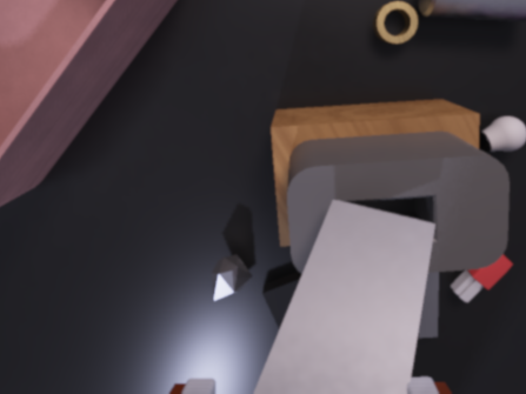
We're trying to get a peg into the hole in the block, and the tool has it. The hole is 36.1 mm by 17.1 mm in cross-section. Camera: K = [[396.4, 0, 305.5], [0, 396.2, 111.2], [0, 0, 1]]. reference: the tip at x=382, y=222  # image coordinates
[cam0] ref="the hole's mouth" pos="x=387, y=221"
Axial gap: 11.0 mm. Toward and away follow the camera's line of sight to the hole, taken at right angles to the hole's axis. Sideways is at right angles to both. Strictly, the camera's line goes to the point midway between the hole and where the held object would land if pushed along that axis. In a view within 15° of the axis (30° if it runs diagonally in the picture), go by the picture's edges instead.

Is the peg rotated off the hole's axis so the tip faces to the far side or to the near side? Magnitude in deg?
near side, 18°
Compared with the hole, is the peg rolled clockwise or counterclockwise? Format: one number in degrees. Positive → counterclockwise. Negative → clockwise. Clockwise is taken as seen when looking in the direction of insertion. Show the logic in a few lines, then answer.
Across its tip, its midline runs from x=338, y=211 to x=429, y=234
Matched to the hole, that would run from x=338, y=213 to x=429, y=233
So it's rolled about 3° clockwise
Final answer: -3
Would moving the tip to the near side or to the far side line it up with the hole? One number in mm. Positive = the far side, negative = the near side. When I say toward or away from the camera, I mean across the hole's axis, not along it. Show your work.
Tip at x=382, y=222, hole at x=387, y=221
Gap along the axis ≈ 11.0 mm
Pushed straight in, it lands at x=375, y=209
Its miss has a component of 15.7 px to the near side
Scale that way ≈ 2.45 px/mm
Offset = 15.7 / 2.45 = 6.4 mm
Final answer: 6.4
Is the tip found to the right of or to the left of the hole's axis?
left
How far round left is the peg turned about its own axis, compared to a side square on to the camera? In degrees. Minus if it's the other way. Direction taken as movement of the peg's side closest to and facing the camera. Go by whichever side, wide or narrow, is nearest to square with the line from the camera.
8
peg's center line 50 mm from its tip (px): x=339, y=375
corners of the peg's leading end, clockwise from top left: x=337, y=199, x=431, y=222, x=427, y=245, x=339, y=222
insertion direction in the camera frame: [-0.02, -0.17, 0.98]
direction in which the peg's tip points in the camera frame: [0.36, -0.61, 0.71]
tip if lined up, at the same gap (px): x=394, y=235
